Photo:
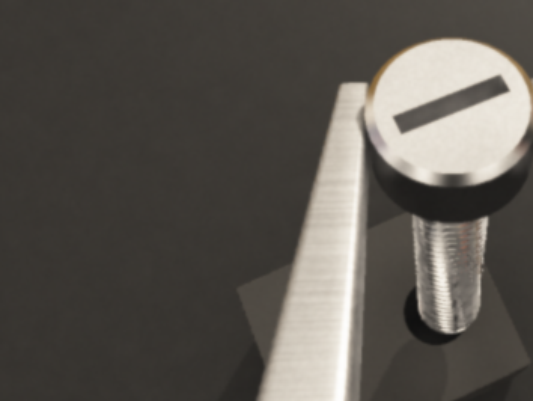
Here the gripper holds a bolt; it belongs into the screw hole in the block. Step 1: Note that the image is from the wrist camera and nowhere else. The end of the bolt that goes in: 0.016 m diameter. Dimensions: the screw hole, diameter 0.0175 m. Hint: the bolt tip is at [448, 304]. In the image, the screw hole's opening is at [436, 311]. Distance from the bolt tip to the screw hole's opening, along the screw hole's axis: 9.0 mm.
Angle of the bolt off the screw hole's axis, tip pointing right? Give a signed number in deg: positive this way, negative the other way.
+0.9
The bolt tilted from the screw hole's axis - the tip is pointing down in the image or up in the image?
Down
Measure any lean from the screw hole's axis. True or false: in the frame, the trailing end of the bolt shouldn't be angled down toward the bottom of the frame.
False
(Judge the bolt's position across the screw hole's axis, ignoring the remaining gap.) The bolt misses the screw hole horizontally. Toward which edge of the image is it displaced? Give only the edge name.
right
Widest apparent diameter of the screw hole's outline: 67 px
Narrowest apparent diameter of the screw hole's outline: 65 px
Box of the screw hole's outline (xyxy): [403, 278, 469, 345]
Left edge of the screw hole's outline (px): [403, 311]
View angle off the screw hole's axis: 7.4°
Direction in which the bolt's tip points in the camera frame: [0.01, 0.55, 0.83]
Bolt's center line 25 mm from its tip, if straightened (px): [451, 290]
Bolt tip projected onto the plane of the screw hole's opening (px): [448, 309]
